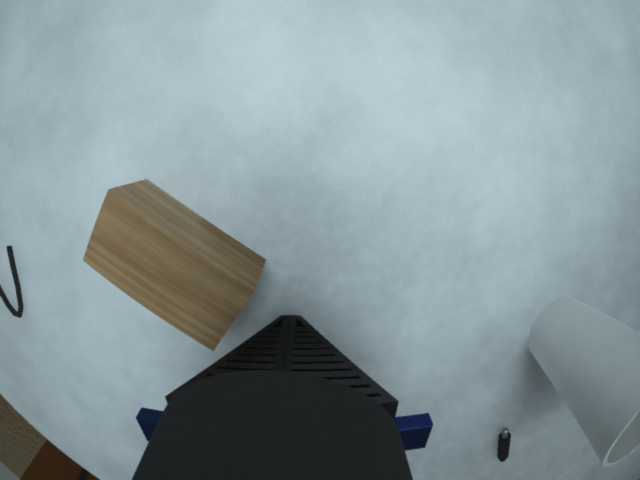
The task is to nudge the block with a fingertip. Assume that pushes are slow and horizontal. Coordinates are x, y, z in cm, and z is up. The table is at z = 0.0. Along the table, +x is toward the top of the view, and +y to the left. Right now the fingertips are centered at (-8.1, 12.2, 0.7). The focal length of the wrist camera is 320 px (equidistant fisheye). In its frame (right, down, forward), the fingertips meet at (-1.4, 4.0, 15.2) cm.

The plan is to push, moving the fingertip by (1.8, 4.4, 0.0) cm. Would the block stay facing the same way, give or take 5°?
No

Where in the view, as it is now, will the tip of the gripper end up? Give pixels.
(200, 287)

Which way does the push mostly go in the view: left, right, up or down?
left

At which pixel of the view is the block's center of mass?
(174, 260)

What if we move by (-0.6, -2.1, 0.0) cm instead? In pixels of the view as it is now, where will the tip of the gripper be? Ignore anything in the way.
(332, 330)

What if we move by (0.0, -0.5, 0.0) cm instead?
(301, 321)

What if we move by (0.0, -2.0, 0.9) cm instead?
(332, 330)

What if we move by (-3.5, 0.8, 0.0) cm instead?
(278, 375)
